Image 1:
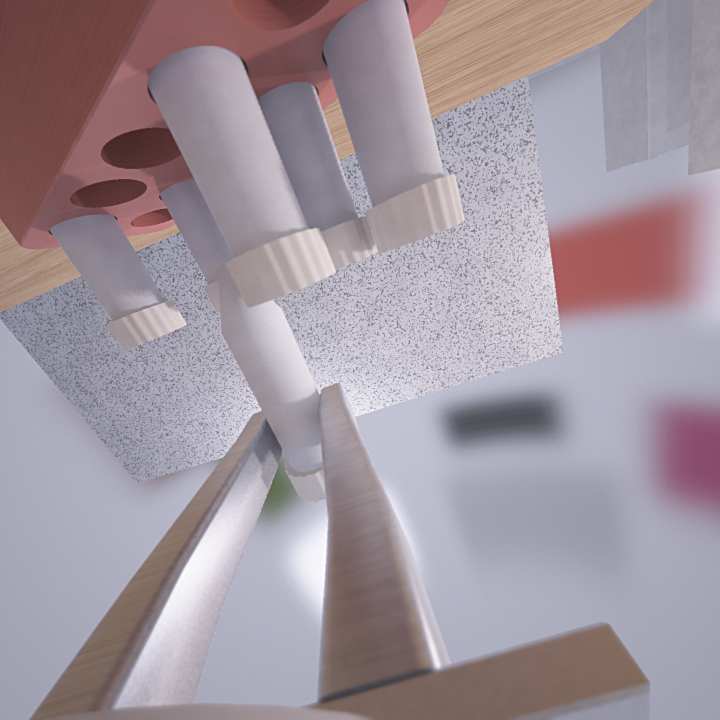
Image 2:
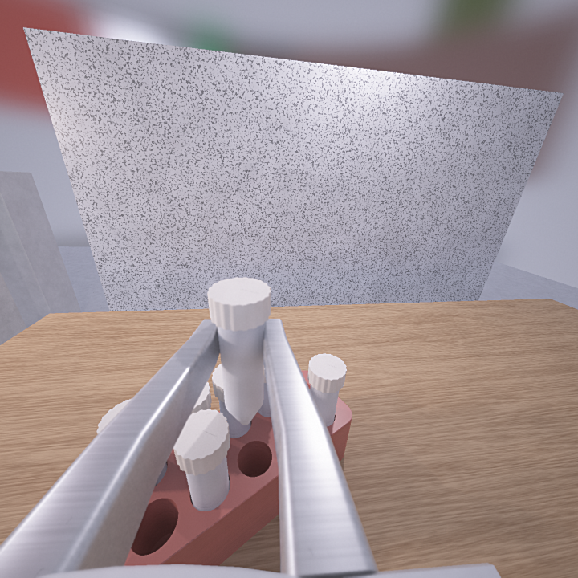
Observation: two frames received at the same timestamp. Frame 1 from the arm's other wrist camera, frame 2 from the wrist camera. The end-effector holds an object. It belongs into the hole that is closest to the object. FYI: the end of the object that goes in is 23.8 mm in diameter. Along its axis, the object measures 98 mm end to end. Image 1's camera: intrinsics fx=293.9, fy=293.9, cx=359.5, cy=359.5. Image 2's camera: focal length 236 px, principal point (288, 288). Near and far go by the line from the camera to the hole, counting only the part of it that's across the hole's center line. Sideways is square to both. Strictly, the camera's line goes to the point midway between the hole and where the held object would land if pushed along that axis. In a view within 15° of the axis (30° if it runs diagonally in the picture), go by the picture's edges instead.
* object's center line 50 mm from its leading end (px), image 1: (283, 385)
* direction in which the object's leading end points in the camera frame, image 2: [-0.06, 0.89, 0.45]
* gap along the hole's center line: 39.1 mm
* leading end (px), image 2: (245, 421)

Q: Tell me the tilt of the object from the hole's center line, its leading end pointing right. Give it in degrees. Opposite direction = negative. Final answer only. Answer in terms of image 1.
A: +2

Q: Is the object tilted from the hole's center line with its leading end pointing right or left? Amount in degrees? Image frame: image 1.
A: right, 2°
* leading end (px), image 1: (225, 265)
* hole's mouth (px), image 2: (254, 457)

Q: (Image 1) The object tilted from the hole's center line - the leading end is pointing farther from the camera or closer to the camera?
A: farther
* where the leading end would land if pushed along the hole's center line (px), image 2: (247, 457)
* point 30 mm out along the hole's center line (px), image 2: (254, 430)
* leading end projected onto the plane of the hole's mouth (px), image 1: (162, 143)
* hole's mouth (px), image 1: (147, 150)
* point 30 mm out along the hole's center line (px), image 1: (198, 245)
